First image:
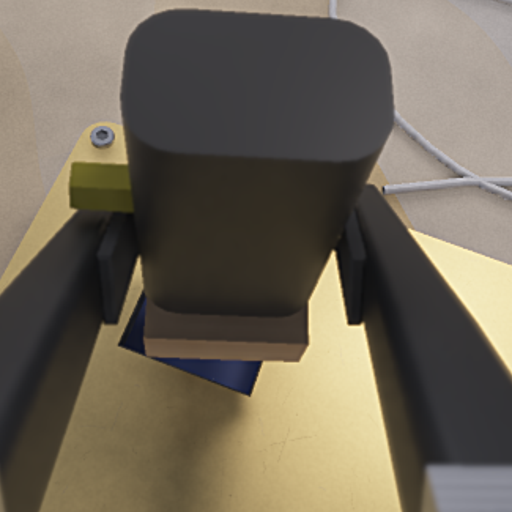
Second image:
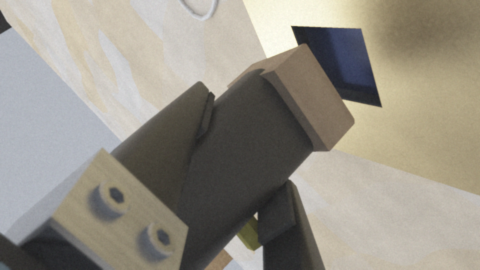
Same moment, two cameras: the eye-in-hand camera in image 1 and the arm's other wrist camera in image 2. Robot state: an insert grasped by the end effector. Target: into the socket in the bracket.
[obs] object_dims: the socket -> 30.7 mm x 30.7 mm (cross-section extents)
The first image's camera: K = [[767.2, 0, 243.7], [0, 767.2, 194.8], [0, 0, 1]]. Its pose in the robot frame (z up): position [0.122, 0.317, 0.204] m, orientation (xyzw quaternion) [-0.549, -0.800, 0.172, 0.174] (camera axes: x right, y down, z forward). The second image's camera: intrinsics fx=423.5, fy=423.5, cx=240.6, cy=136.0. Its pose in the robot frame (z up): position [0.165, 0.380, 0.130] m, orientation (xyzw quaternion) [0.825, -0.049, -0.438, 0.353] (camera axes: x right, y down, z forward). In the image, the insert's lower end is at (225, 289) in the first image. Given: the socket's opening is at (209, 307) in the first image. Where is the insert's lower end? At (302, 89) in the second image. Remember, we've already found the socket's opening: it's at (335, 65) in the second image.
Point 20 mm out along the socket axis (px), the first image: (213, 275)
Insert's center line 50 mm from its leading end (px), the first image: (242, 181)
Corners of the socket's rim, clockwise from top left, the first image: (172, 229), (292, 273), (249, 393), (120, 344)
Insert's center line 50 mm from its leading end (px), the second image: (198, 190)
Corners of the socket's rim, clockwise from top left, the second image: (291, 26), (360, 29), (380, 106), (316, 93)
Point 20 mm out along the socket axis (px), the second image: (300, 98)
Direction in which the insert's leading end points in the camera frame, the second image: [0.67, -0.64, 0.39]
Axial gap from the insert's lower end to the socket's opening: 18 mm
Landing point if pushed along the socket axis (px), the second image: (336, 58)
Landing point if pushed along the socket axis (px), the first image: (219, 318)
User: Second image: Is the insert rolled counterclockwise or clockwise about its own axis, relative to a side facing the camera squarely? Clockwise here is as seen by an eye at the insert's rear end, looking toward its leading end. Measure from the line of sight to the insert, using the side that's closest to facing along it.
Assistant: Clockwise
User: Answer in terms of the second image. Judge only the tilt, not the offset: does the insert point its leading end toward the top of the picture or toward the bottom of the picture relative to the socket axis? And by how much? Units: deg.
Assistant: Up, 1 degree
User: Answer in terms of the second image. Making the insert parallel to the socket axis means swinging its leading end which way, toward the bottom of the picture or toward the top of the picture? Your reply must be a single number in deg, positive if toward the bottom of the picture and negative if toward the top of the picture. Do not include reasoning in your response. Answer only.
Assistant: 1
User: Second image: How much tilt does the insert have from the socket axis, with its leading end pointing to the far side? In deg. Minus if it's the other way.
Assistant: 2
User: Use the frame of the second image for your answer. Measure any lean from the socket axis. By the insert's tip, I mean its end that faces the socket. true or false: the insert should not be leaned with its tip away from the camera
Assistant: true
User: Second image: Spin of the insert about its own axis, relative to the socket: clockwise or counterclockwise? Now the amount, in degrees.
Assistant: Counterclockwise, 19 degrees
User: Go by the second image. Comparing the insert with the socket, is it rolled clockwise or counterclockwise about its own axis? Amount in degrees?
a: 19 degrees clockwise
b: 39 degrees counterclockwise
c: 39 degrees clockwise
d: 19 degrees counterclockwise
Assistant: d
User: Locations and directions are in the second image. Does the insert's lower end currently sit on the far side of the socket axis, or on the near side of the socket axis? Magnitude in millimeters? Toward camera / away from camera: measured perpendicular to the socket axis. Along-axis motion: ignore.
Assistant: Near side, 3 mm
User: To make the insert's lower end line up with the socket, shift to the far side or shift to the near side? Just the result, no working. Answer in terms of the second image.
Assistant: Far side
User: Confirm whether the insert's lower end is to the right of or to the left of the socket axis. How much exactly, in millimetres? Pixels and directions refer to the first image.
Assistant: Right, 3 mm
